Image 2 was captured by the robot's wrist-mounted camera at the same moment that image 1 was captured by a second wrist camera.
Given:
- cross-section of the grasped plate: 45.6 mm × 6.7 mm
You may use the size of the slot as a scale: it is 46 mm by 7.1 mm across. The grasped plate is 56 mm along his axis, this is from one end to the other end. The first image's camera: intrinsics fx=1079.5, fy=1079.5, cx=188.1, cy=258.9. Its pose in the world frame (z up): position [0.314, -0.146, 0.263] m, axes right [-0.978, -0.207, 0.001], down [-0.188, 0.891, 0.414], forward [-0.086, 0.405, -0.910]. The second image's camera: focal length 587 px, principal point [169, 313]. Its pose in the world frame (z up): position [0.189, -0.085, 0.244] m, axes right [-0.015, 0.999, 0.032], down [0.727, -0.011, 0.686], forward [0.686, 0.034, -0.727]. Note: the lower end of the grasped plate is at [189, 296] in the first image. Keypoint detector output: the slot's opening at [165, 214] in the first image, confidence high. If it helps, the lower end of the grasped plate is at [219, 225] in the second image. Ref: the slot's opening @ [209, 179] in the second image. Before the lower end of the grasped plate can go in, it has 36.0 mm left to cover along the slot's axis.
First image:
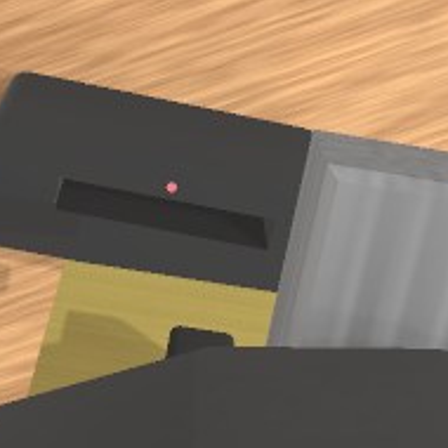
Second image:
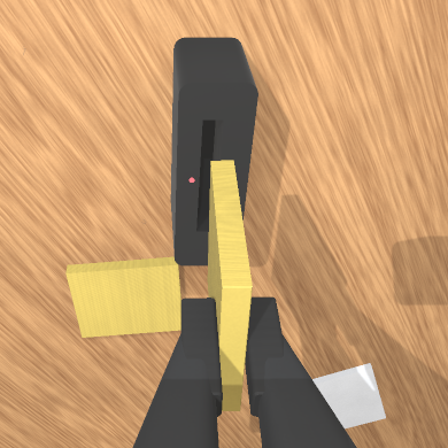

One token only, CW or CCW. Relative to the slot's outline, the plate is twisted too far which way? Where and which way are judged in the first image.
CCW
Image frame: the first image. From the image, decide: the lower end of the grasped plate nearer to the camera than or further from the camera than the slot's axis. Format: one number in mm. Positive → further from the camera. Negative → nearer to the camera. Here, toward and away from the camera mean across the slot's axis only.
1.0
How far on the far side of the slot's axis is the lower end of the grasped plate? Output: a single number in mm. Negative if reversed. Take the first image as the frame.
1.0
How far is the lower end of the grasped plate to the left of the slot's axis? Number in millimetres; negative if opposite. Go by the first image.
-4.9
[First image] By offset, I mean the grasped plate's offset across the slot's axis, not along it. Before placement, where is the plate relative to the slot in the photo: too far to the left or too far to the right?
It's too far to the right.
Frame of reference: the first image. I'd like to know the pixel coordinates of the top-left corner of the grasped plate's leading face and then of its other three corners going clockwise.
[65, 259], [317, 298], [309, 331], [60, 293]
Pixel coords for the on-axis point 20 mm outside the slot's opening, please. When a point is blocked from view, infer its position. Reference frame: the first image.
[163, 253]
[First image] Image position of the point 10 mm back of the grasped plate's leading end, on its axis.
[189, 320]
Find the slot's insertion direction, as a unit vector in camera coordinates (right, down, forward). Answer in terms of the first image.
[0.00, -0.41, 0.91]
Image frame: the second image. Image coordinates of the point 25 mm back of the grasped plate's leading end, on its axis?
[224, 275]
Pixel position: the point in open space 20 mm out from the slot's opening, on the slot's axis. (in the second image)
[213, 210]
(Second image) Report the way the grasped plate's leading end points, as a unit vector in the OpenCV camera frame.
[0.00, -0.69, 0.72]
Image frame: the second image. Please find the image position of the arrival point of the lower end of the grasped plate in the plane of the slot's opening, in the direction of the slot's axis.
[210, 167]
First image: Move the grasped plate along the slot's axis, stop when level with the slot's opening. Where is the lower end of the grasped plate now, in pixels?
[188, 219]
